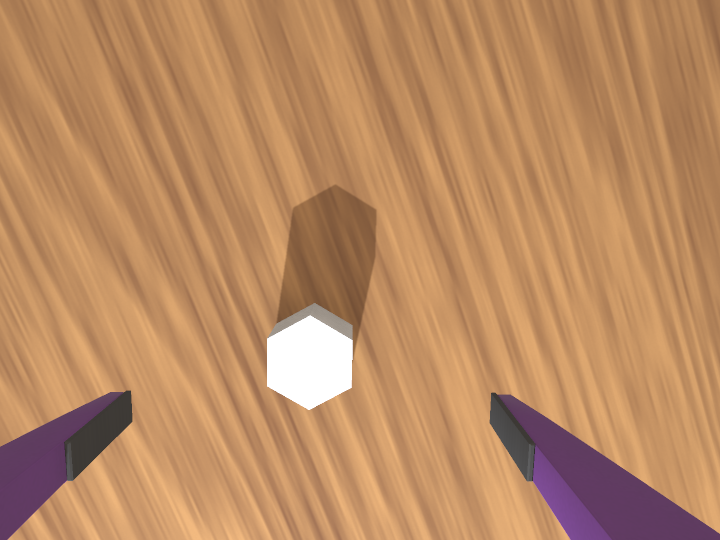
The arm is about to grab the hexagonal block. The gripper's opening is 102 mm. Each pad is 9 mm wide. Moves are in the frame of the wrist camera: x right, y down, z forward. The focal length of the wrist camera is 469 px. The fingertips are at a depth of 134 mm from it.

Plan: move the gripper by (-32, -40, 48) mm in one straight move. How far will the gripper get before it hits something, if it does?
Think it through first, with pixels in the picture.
Path of the gripper's tip: (312, 406) to (242, 267)
Height above the table: 71 mm to 17 mm
Nothing is in the way.
Answer: All the way
